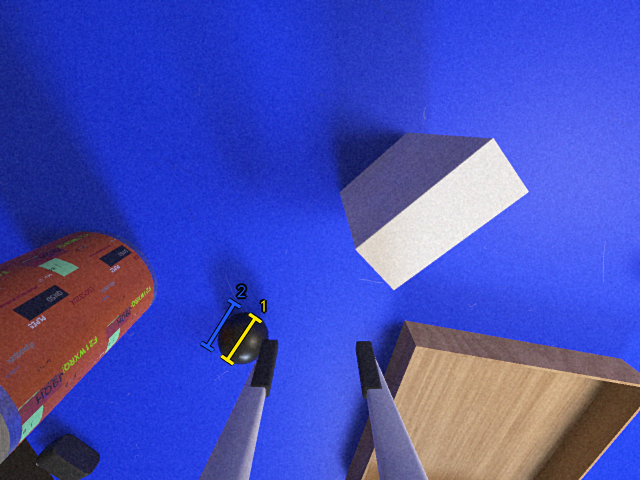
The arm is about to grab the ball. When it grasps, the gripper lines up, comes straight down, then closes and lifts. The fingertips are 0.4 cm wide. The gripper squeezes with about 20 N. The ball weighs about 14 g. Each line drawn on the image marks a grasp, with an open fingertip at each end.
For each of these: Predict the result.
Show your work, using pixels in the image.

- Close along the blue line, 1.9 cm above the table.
Open fingertips: [207, 346] and [234, 303]
Way in: clear.
The fingers overlap it by 0.5 cm from their tips.
They meet a corner or a slope.
That's too steep for friction to hold.
Answer: It slips out as the fingers close.
